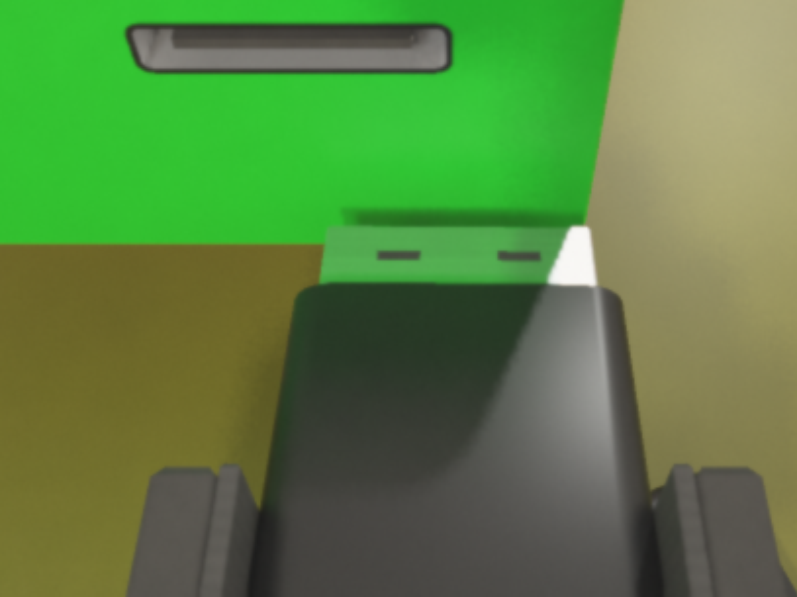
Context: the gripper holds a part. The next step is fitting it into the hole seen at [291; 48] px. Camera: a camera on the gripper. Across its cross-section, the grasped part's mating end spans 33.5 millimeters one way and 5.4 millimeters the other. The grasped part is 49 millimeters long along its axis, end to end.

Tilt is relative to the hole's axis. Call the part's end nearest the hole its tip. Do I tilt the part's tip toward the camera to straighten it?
Yes.
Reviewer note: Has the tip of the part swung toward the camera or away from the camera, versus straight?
The tip has swung 7° away from the camera.
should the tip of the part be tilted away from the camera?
no
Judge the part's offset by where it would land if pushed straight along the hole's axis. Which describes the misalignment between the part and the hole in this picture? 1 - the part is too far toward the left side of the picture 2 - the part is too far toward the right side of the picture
2
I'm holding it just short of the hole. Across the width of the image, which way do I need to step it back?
To the left.
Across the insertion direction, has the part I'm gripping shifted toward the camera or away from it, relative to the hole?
It has shifted away from the camera.
